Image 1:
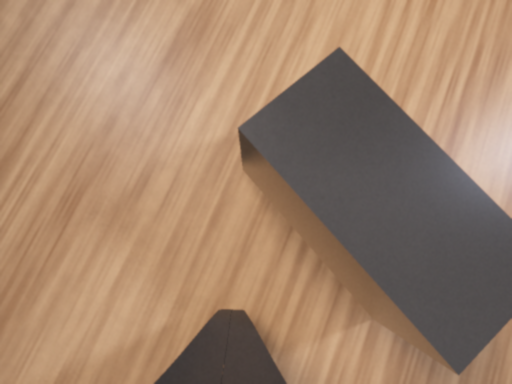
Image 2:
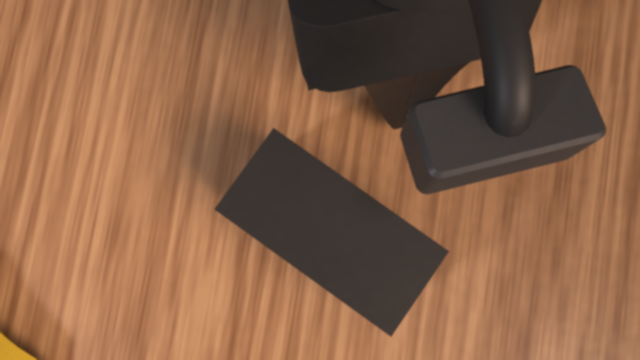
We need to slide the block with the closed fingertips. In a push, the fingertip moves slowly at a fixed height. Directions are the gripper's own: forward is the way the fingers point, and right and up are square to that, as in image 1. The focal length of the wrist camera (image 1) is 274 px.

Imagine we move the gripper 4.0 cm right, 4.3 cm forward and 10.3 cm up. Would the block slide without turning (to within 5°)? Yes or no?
No

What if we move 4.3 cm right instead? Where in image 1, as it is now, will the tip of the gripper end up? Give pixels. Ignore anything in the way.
(307, 313)

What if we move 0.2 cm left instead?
(227, 312)

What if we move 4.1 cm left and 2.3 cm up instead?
(155, 272)
